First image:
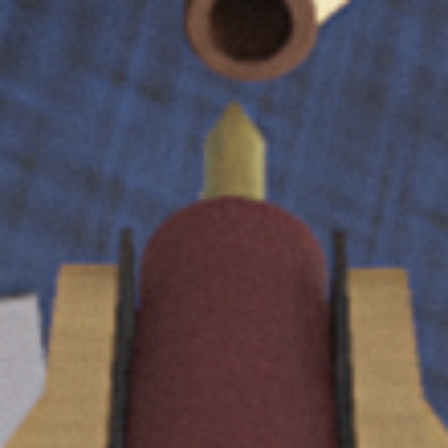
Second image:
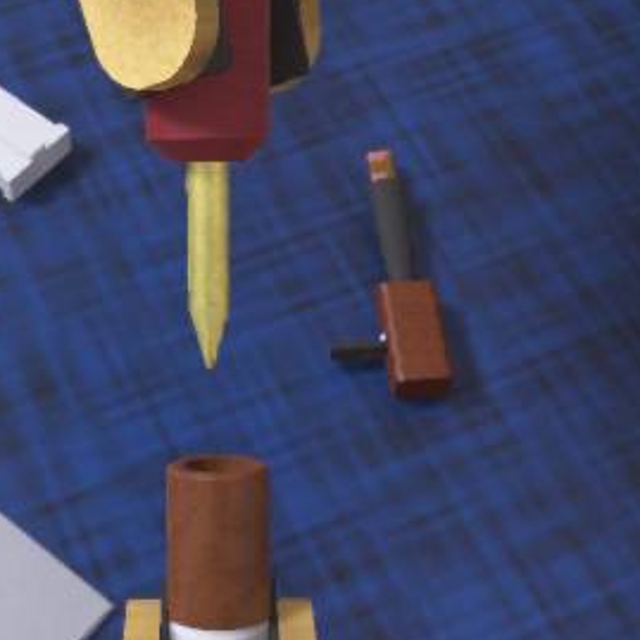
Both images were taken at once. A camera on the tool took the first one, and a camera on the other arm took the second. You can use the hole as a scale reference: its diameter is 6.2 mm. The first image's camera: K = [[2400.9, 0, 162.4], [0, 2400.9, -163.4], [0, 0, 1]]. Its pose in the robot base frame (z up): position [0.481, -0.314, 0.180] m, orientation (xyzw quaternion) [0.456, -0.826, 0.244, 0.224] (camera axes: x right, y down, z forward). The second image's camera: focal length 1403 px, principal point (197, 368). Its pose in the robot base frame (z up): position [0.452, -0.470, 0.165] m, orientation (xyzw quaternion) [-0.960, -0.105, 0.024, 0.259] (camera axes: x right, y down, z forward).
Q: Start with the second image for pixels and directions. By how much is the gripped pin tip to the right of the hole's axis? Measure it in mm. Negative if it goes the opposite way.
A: -0.6

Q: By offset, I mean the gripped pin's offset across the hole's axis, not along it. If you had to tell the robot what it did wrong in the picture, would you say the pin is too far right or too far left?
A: I'd say it's too far left.

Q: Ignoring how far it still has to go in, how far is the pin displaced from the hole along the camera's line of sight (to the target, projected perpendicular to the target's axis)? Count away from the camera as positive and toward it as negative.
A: +1.8 mm

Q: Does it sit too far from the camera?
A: Yes.
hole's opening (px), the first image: (249, 24)
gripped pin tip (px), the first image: (233, 104)
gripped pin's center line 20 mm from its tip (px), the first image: (232, 269)
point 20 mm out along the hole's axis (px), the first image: (250, 171)
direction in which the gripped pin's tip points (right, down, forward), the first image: [0.03, -0.39, 0.92]
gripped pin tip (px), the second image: (210, 368)
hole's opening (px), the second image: (217, 464)
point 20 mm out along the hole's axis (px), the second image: (215, 246)
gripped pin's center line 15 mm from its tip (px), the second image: (208, 204)
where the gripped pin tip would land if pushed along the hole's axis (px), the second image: (211, 460)
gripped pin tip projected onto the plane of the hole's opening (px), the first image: (233, 44)

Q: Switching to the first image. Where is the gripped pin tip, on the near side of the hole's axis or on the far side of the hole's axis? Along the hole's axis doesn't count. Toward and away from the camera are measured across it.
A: far side
